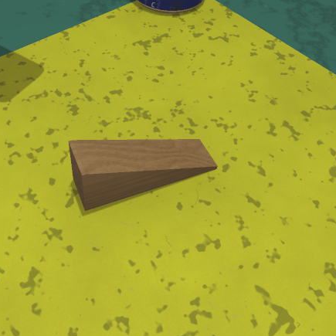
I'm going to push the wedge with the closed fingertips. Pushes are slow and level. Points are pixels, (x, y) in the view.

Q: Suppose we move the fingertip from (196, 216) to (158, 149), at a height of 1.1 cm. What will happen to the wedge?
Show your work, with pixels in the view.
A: In the view, it goes mostly up.
The center of mass is at (128, 168).
The push's line passes right of the center of mass.
Pushing up, right of the center of mass, turns it counterclockwise.
Answer: It slides, and turns counterclockwise by about 40° (seen from above).
